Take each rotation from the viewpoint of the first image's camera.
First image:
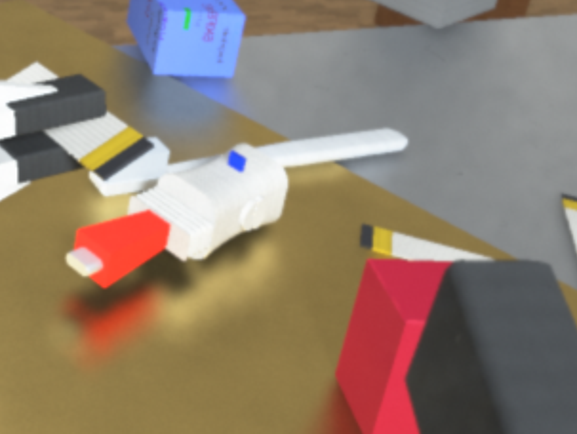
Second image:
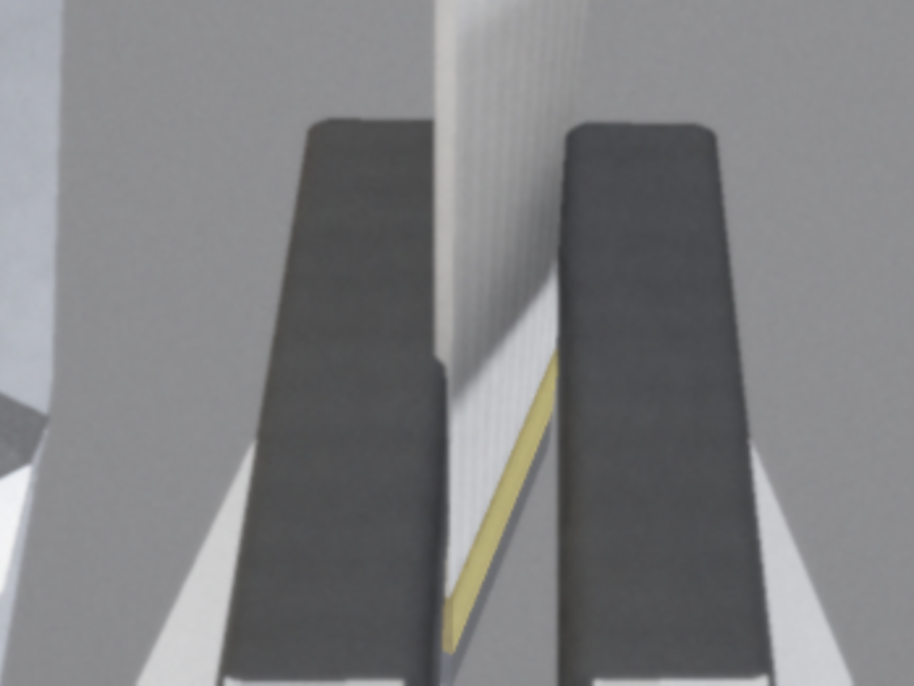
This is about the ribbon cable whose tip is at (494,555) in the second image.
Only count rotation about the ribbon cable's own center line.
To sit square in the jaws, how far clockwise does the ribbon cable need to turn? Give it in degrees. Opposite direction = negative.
+22
